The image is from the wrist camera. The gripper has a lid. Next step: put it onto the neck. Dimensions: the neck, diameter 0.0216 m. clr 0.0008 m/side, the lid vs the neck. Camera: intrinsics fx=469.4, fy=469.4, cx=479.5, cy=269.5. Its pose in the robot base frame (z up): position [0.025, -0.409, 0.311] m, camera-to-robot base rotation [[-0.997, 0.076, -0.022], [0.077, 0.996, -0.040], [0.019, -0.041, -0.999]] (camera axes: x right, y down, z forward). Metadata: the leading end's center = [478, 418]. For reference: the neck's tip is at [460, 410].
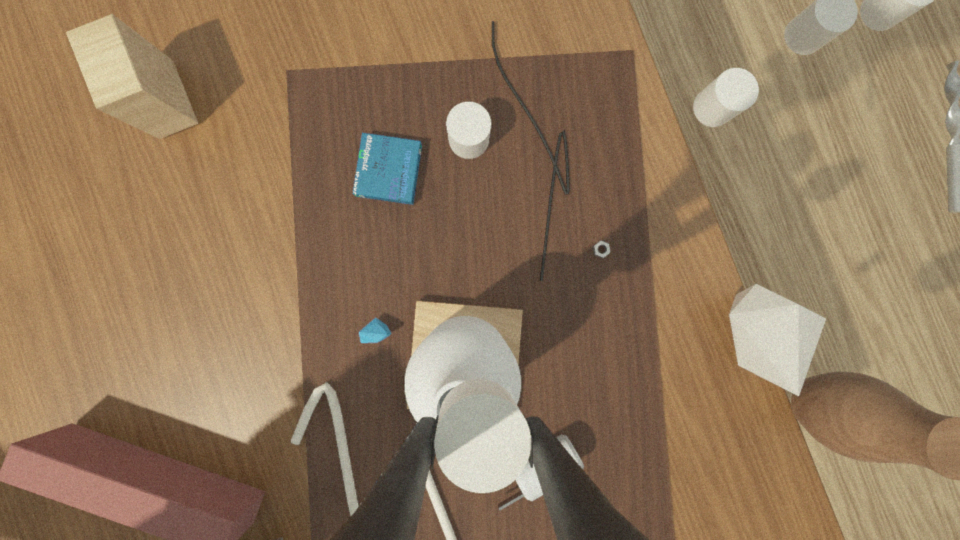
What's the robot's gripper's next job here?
Tilt the lid's tail end 2 degrees down in the image, pivoting on its leading end. Shift the lid 6.5 mm left. Then slide it straight on.
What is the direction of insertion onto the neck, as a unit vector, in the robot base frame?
[0.00, 0.00, -1.00]
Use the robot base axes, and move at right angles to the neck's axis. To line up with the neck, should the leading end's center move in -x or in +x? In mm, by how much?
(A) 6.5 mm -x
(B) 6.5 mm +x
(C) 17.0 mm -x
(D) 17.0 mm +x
B
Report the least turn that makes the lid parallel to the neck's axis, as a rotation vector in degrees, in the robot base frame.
[-2, 2, 0]
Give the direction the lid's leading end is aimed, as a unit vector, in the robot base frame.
[0.03, 0.04, -1.00]
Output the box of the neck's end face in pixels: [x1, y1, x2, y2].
[432, 382, 488, 438]
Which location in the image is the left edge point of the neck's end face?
[432, 410]
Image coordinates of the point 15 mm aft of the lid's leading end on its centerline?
[480, 430]
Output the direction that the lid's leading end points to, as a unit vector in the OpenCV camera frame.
[-0.04, 0.08, 1.00]
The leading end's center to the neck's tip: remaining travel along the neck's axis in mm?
Can't tell exactly from nearly end-on: about 4 to 23 mm. A side view would settle it.
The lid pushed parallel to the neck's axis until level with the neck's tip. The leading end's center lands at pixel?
[478, 409]
